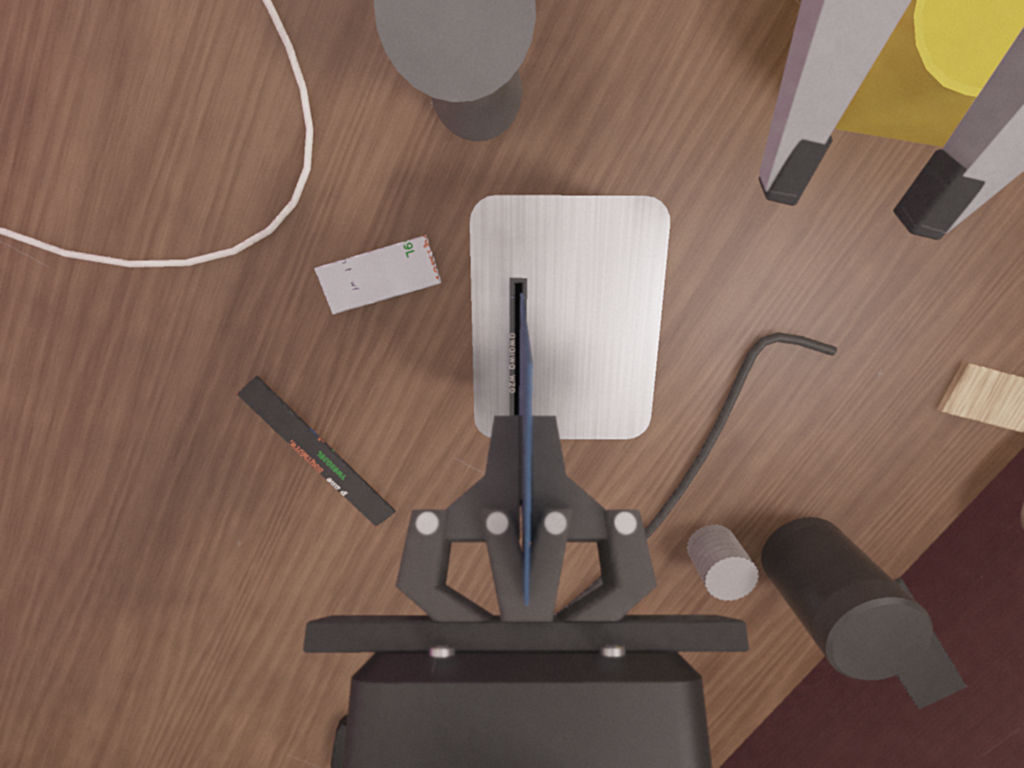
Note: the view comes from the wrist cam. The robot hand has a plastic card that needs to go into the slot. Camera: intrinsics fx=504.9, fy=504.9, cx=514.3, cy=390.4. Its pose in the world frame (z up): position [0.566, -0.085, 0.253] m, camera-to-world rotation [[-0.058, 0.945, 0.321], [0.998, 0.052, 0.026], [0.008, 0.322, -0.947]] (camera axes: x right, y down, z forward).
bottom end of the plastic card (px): (521, 371)
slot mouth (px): (518, 356)
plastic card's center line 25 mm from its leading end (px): (522, 394)
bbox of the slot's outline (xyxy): [514, 283, 522, 423]
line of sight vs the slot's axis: 15 degrees
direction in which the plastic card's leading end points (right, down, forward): [0.00, -0.32, 0.95]
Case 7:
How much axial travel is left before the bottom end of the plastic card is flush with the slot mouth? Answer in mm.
Hard to tell from nearly end-on: about 16 to 37 mm. A look from the side would settle it.
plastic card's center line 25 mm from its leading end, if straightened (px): (522, 394)
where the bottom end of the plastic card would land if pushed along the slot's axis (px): (520, 356)
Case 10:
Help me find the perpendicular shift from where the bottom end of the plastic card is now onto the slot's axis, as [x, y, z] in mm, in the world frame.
[0.0, -0.8, 0.0]
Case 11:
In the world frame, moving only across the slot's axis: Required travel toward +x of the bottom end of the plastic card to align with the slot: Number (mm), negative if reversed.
0.0
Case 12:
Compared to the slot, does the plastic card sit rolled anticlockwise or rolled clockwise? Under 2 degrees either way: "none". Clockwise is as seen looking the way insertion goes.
none
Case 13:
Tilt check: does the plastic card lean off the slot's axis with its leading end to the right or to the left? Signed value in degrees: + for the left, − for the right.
0
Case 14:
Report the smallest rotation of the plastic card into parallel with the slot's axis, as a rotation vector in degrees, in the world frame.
[0, 0, 0]
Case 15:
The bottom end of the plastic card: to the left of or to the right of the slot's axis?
right
